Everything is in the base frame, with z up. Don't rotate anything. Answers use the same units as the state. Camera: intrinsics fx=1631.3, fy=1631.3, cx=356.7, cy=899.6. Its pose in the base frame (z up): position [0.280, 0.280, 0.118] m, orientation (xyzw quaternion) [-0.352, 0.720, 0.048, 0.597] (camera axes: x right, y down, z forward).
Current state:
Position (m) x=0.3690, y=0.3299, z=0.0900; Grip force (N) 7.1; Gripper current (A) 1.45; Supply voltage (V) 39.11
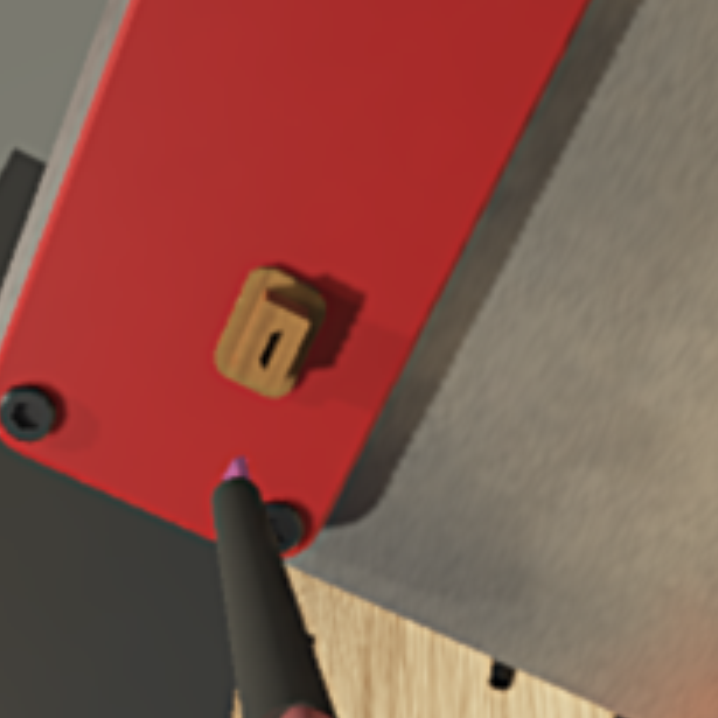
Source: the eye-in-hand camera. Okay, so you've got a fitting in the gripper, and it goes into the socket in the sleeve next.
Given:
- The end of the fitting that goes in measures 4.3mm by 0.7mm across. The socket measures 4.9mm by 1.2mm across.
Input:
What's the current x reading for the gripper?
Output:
0.3690 m
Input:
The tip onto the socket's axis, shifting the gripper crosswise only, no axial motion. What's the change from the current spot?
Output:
x=0.0000, y=-0.0004, z=-0.0036
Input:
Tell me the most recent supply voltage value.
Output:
39.11 V
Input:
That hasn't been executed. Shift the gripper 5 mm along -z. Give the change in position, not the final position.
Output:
x=0.0000, y=0.0000, z=-0.0050
